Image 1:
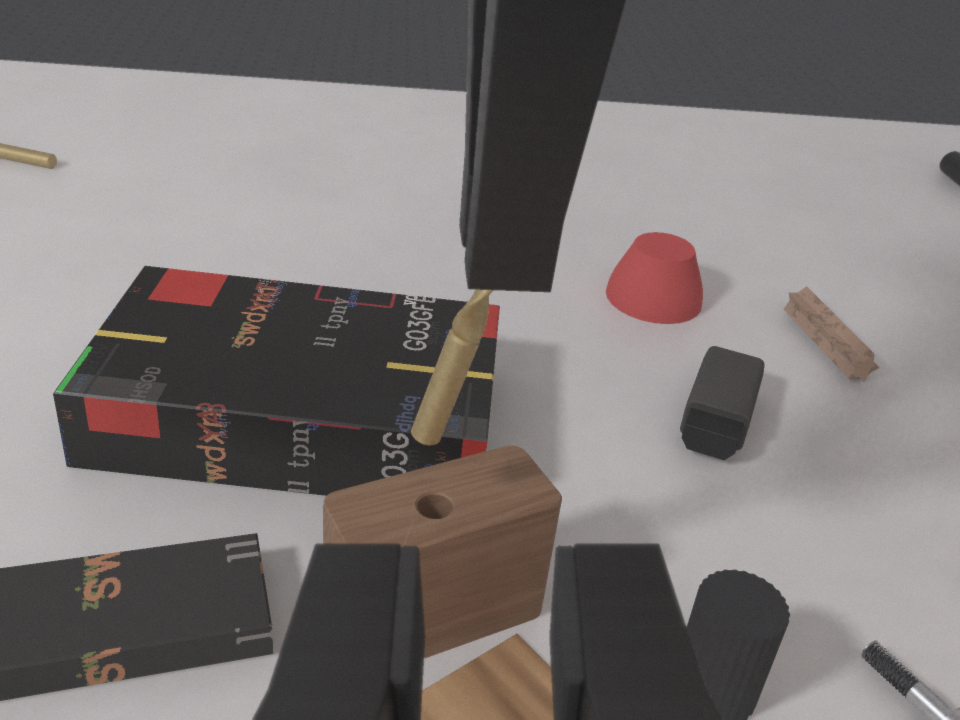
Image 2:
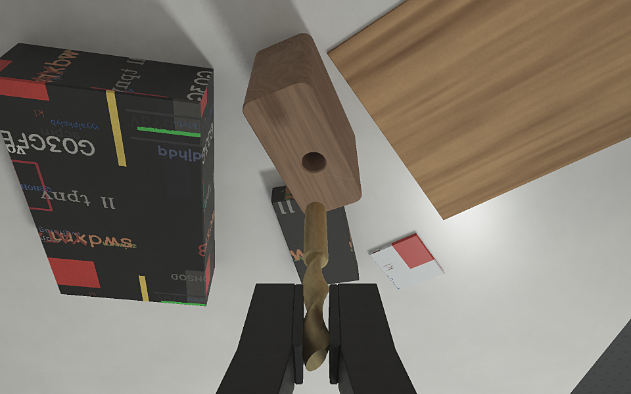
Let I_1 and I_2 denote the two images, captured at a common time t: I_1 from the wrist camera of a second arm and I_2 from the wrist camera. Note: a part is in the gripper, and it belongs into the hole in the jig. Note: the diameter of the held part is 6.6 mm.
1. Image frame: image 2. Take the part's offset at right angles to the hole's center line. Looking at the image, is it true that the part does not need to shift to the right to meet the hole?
Yes
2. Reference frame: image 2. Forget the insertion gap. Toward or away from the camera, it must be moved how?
Toward the camera
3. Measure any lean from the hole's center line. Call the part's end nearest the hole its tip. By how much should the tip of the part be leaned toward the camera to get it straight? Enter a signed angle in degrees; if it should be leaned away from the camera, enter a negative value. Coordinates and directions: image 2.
14°
